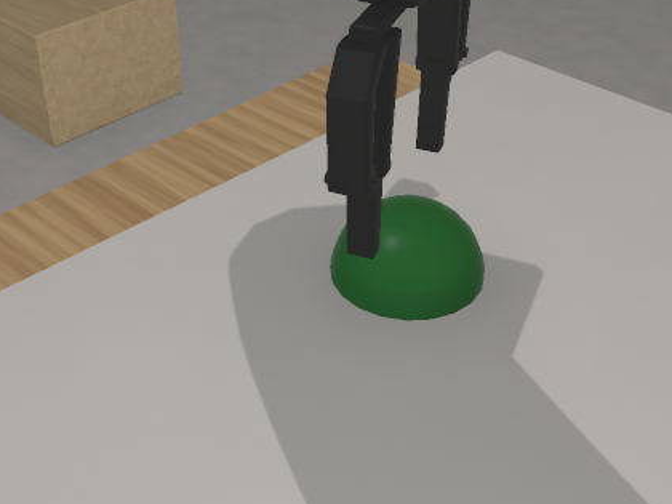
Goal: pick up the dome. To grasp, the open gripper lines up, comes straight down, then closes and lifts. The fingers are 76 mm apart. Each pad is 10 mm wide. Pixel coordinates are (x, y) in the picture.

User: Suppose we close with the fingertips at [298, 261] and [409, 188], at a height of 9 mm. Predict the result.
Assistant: A finger catches its edge, and pushes it aside.
